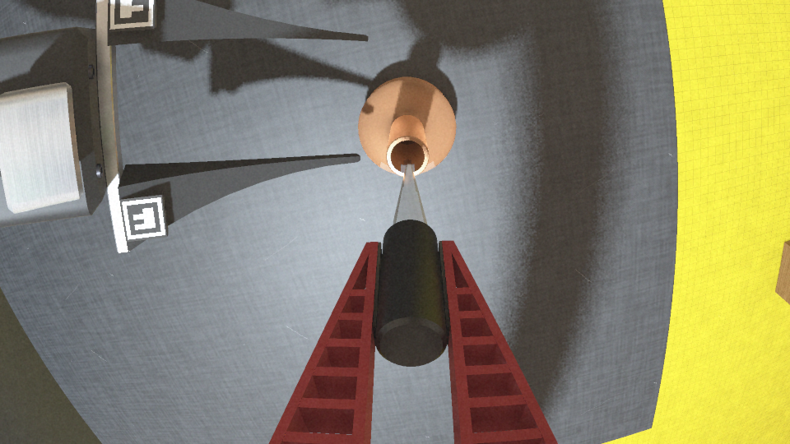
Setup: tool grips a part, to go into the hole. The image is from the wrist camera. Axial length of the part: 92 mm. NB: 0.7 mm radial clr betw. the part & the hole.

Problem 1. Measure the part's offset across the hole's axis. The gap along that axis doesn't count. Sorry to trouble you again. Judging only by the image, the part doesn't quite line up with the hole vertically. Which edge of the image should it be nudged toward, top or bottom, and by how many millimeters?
Top, 3 mm
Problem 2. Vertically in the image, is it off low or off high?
Low
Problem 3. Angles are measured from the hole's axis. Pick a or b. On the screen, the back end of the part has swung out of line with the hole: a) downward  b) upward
a
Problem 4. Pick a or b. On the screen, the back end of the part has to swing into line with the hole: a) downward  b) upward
b
